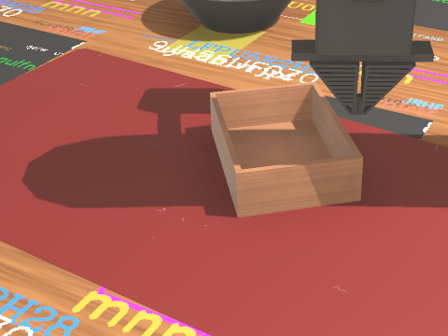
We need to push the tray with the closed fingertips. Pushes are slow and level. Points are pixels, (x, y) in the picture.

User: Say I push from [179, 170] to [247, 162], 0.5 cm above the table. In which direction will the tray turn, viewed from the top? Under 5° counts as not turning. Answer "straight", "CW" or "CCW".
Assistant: straight
